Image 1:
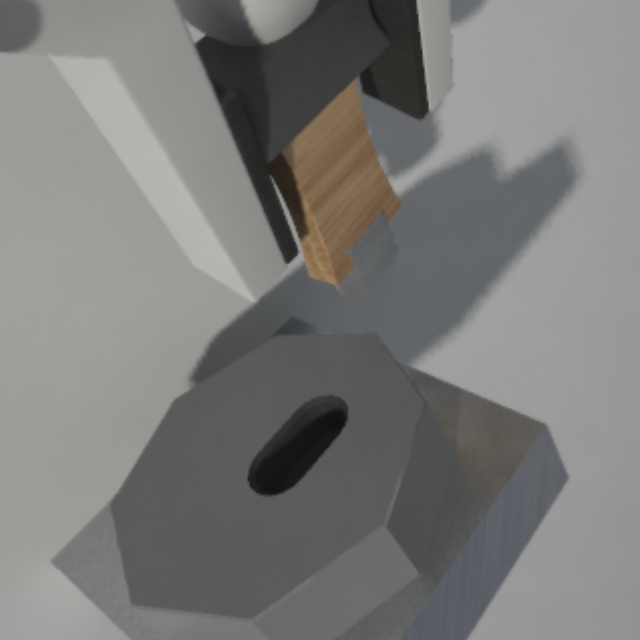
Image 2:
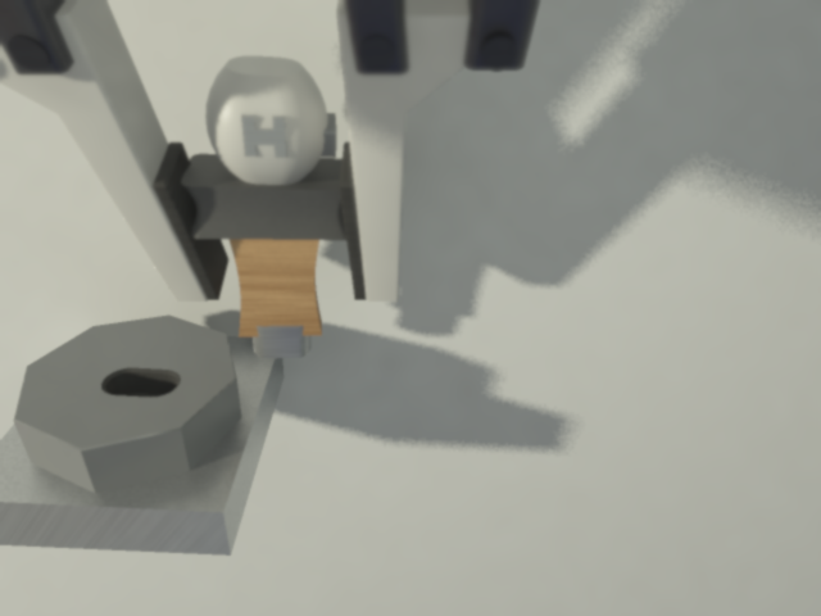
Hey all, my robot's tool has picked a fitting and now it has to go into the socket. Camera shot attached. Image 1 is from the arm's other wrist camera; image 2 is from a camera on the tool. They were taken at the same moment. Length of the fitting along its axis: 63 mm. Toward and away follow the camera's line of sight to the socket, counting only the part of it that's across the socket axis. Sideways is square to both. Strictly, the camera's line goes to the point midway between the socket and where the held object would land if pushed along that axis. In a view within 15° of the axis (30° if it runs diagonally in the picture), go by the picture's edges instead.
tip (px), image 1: (369, 270)
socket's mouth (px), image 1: (299, 443)
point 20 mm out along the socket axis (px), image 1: (227, 346)
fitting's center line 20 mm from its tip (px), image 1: (330, 173)
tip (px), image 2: (282, 349)
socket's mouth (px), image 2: (141, 382)
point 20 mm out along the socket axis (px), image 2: (122, 303)
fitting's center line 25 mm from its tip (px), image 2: (277, 260)
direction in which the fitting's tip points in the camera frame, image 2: [-0.10, 0.77, 0.63]
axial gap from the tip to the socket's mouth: 2 mm
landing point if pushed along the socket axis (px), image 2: (283, 356)
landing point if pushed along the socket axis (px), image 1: (374, 279)
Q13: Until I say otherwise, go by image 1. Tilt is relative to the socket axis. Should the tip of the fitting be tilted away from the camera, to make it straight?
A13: No
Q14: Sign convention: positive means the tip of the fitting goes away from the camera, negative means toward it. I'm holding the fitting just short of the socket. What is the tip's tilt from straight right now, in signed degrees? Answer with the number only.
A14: 5
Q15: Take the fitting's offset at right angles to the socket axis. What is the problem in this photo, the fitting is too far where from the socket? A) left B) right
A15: B
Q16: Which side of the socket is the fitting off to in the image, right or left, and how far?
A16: Right, 21 mm
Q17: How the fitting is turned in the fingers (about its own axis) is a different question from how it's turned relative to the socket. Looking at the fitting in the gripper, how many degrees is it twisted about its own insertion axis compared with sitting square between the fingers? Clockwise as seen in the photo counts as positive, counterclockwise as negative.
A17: -7°
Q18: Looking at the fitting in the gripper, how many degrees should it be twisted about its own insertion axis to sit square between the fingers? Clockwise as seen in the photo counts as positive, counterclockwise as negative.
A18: 7°
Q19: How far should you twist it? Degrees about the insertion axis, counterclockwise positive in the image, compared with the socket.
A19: -8
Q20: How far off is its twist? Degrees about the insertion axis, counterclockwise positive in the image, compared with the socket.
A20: +8
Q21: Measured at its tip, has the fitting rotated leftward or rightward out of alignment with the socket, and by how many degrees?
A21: Leftward, 4°
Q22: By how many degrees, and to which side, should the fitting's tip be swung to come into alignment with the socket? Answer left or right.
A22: 4 degrees, right
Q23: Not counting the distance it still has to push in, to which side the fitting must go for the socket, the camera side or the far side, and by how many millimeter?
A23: To the camera side, 22 mm.
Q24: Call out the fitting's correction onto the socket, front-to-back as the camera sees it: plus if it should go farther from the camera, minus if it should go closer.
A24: -22 mm
